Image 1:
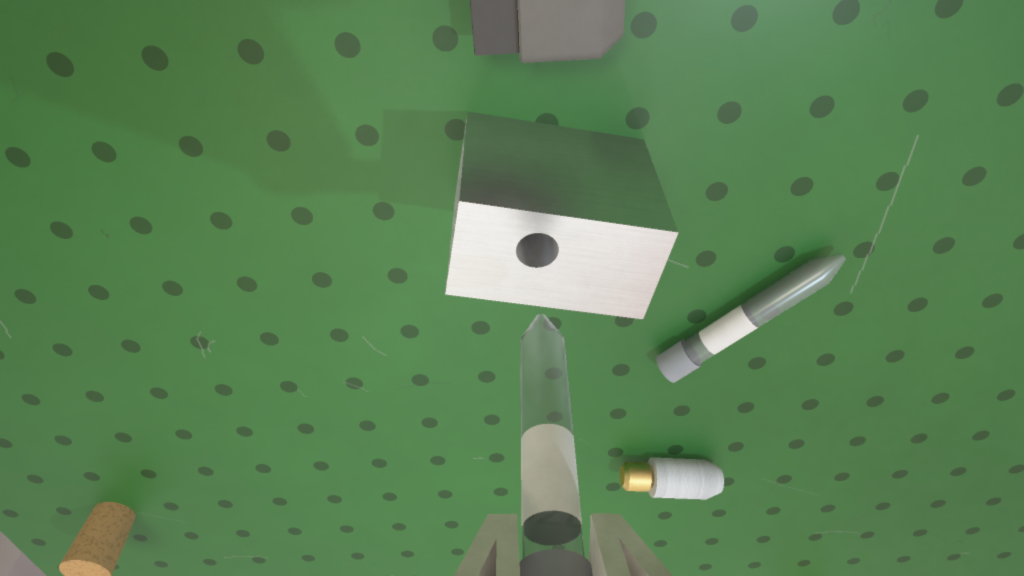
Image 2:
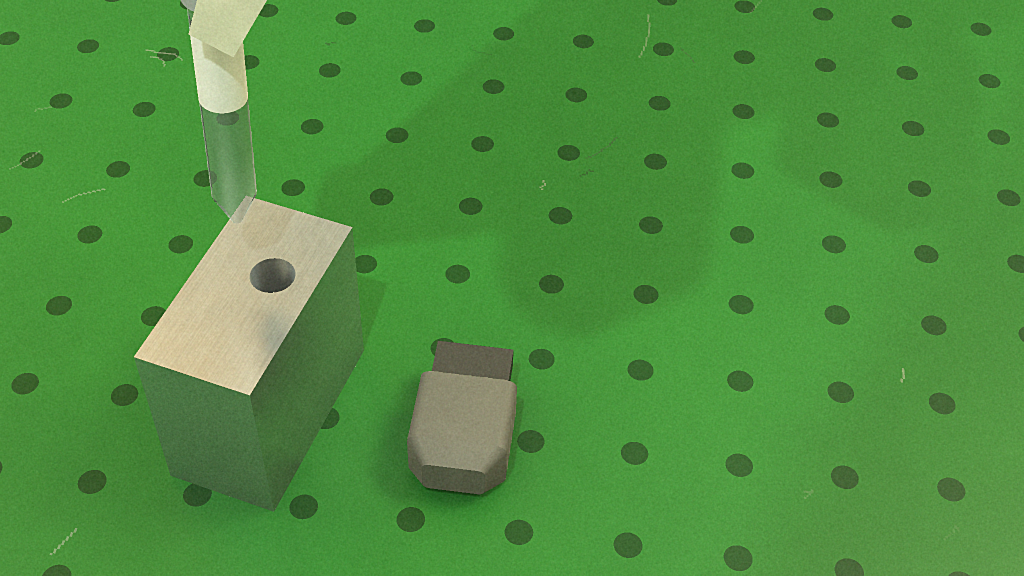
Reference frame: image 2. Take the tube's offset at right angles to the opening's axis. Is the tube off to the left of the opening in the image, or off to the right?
It's off to the left.
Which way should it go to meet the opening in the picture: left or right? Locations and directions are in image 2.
Right
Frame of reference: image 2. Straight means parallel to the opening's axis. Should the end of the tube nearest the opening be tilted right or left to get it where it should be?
right
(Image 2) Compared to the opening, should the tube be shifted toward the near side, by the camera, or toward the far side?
Toward the near side, 2.5 mm.
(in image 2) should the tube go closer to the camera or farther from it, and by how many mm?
closer to the camera, 2.5 mm
